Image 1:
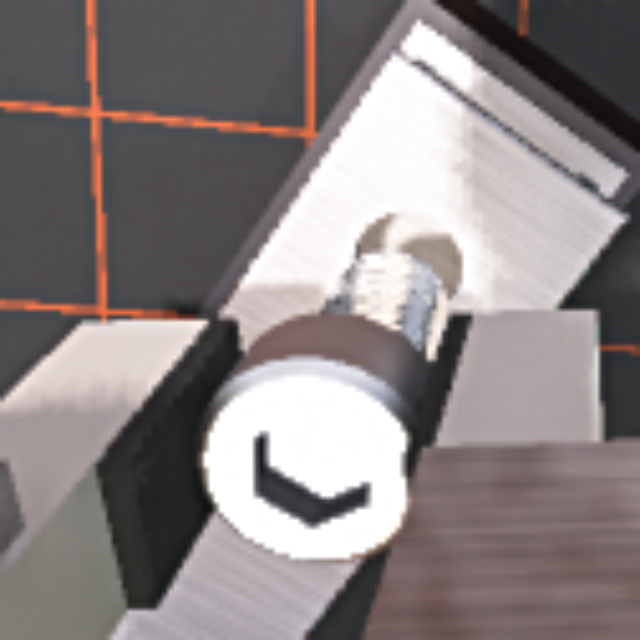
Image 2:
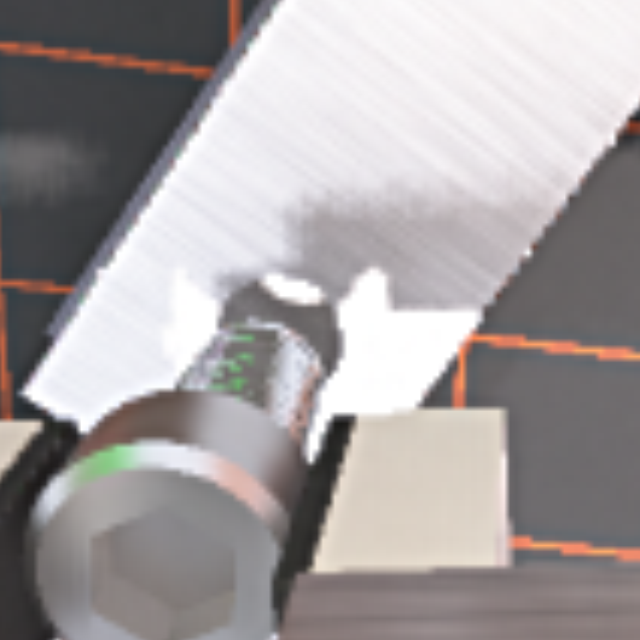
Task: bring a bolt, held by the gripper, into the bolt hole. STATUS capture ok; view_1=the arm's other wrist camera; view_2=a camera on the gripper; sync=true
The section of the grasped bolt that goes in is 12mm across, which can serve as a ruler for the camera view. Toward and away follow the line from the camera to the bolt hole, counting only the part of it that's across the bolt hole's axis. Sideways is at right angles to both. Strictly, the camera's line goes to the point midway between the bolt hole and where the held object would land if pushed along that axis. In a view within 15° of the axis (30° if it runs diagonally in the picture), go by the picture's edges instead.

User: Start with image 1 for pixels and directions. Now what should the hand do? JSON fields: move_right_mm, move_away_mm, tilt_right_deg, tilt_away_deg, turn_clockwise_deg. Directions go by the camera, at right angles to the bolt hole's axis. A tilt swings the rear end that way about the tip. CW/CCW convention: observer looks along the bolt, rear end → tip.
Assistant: {"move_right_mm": 0.0, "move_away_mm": -0.1, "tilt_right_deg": 0, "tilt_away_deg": 0, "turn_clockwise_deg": 0}

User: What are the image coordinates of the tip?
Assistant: (392, 300)

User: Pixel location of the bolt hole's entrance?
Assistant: (408, 263)

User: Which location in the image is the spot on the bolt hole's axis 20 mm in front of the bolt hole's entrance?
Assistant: (378, 329)

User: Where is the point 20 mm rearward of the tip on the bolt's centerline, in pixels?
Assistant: (356, 376)

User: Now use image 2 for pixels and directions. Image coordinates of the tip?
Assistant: (259, 381)

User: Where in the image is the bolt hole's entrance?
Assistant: (279, 341)

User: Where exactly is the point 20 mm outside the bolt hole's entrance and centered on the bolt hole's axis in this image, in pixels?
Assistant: (243, 414)

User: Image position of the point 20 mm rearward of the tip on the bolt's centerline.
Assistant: (216, 468)

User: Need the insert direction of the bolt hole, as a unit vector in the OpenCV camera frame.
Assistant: [-0.08, -0.40, 0.91]

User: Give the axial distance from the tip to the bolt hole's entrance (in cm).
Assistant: 1.2

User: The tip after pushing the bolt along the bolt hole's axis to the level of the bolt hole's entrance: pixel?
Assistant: (279, 340)

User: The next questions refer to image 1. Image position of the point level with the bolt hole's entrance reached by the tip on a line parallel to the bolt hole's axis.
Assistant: (408, 264)
